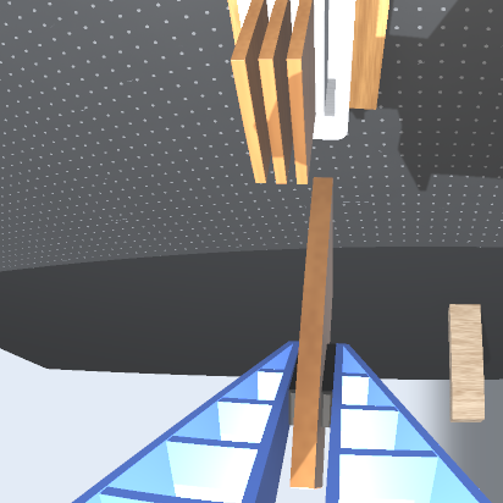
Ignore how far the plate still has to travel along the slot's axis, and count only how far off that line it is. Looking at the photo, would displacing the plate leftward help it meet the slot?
Yes
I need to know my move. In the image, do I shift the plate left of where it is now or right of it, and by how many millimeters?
Left of it, 3.5 mm
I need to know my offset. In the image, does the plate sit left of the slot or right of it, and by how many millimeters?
Right of it, 3.5 mm
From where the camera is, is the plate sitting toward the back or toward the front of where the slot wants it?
front
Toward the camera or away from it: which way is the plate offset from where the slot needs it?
Toward
